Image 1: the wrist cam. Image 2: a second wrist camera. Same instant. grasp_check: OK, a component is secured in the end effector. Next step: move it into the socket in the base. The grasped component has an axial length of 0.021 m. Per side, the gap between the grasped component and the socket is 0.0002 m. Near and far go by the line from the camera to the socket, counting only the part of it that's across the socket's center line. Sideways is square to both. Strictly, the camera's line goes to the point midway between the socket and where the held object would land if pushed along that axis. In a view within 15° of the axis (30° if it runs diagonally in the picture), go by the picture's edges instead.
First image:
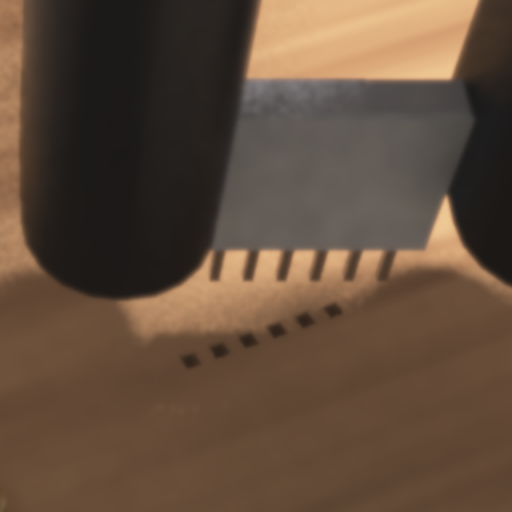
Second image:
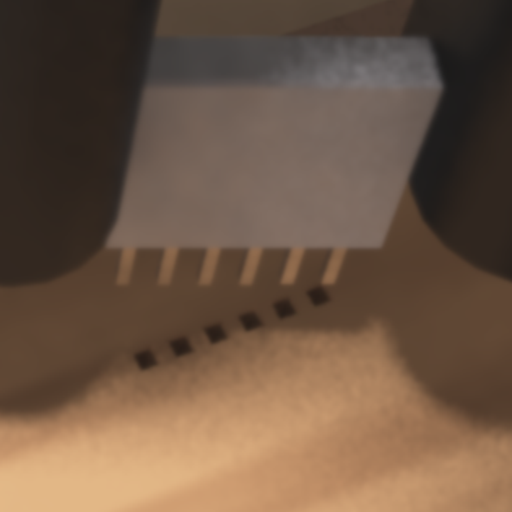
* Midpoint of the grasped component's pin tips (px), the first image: (297, 276)
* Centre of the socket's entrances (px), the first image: (263, 334)
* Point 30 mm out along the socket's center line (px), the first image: (310, 49)
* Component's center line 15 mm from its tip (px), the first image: (332, 151)
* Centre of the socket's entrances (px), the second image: (233, 326)
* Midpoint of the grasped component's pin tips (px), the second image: (224, 278)
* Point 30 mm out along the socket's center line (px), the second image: (349, 56)
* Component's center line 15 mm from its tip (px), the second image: (267, 126)
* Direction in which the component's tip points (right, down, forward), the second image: [-0.02, 0.60, 0.80]
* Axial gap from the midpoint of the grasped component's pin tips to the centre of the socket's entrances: 6.7 mm
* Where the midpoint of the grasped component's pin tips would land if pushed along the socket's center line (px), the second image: (203, 329)
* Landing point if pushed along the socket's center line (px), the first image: (287, 331)
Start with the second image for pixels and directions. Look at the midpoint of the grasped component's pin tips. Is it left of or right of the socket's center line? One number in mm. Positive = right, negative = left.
-1.7
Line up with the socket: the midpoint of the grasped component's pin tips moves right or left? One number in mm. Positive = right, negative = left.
+1.7
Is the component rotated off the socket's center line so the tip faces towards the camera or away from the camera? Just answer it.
Towards
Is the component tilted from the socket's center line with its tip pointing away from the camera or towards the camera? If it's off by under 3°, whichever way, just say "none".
Towards
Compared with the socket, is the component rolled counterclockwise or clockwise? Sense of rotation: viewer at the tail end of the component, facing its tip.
Clockwise
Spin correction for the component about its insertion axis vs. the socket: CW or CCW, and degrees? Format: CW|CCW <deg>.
CCW 22
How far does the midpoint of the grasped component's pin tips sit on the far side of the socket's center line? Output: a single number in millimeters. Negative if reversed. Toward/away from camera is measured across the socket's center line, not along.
-1.1
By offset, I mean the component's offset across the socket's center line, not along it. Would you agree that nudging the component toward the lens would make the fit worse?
Yes
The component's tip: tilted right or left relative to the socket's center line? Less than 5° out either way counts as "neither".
neither
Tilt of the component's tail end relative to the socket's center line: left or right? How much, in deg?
4° left
